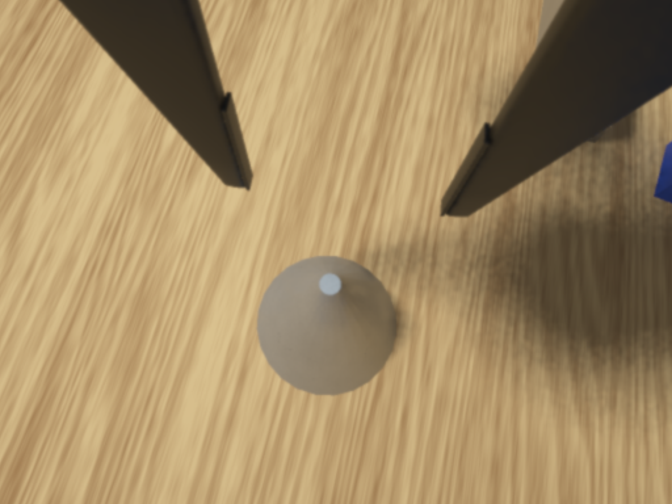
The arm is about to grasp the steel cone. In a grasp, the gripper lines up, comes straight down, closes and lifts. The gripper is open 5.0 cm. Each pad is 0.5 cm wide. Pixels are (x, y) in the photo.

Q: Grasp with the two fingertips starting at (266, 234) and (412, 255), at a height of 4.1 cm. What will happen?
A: The fingers miss it, and close on air.
